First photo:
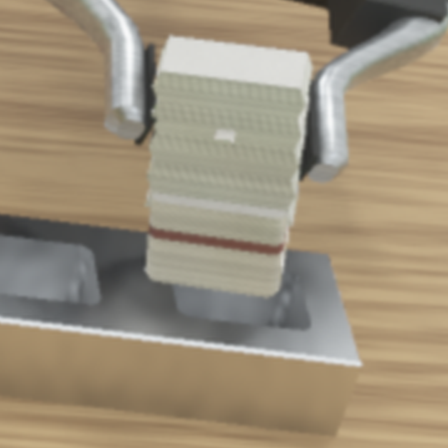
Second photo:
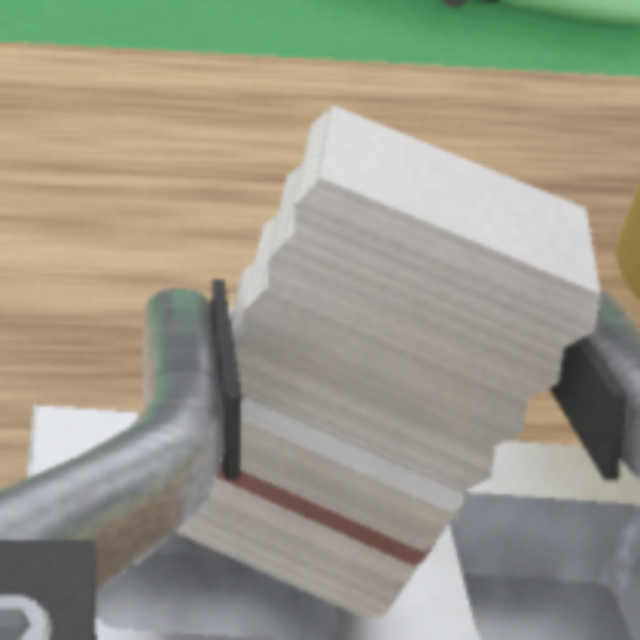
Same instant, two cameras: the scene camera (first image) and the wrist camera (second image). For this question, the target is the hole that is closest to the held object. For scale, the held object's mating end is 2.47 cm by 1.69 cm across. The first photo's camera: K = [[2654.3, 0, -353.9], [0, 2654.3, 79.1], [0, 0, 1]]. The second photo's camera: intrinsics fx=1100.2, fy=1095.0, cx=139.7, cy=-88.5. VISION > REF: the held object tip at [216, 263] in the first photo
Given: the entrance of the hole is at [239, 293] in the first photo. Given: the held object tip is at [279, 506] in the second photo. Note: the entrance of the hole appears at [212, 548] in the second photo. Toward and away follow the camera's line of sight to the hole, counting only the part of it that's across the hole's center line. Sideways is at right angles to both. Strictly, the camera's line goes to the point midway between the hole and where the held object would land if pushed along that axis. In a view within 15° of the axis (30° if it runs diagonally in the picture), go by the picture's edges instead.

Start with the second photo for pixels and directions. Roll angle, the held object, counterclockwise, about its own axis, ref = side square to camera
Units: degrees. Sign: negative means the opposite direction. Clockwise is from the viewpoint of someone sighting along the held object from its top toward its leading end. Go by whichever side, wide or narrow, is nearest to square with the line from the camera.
17
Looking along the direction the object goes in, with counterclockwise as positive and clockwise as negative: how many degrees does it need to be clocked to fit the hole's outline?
15°
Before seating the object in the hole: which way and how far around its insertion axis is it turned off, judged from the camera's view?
clockwise 15°
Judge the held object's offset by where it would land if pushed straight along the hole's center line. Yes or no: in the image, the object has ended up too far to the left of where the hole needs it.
No
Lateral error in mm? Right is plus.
5.9 mm
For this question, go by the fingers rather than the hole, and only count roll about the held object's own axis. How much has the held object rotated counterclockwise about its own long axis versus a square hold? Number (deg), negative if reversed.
-15
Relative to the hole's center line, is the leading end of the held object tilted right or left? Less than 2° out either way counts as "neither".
Left
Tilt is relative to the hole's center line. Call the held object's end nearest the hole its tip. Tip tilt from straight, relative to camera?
3° toward the camera.
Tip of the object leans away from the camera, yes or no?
No
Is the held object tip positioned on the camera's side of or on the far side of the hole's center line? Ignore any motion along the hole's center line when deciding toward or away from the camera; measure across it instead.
Far side
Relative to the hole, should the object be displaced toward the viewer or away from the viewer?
Toward the viewer
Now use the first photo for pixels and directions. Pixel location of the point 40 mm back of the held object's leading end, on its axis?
[231, 89]
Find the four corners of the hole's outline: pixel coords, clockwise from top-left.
[166, 255], [297, 272], [313, 332], [178, 315]
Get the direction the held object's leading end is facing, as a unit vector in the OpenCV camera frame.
[0.05, 0.82, 0.56]
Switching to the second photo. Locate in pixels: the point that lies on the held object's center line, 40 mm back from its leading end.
[430, 242]
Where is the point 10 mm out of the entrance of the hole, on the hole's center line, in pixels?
[225, 491]
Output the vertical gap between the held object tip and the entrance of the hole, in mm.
7.1 mm
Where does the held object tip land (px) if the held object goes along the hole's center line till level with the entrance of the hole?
[269, 546]
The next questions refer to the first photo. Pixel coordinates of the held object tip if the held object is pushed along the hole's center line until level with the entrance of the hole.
[206, 291]
